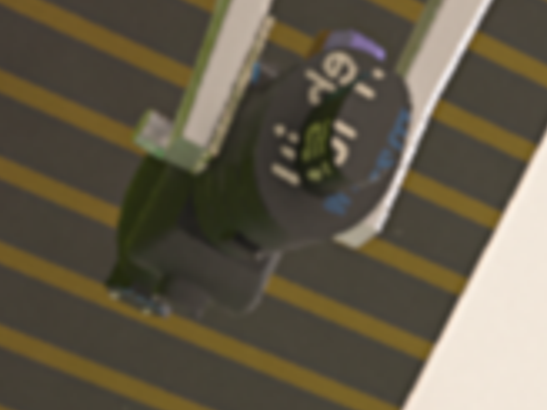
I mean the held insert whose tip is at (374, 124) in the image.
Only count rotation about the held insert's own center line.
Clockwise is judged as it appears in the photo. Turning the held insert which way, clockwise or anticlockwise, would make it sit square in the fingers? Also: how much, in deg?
Anticlockwise, 3 degrees
